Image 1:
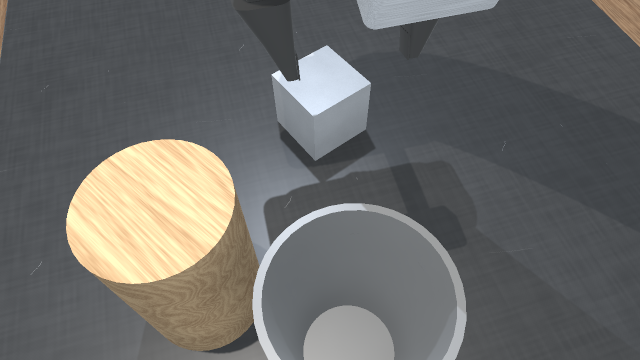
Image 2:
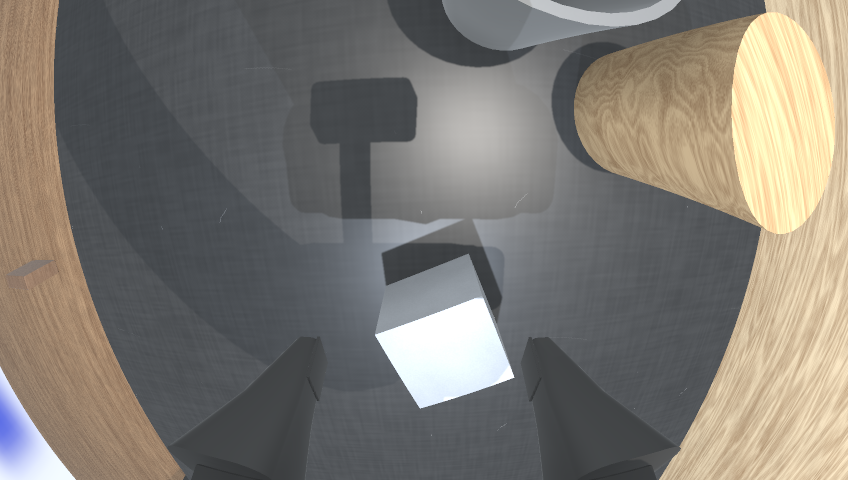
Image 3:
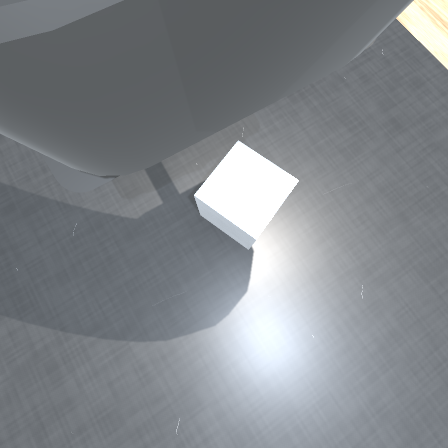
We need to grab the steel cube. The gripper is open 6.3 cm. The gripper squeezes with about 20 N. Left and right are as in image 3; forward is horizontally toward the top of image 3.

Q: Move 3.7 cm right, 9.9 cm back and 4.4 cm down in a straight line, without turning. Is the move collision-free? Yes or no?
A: Yes
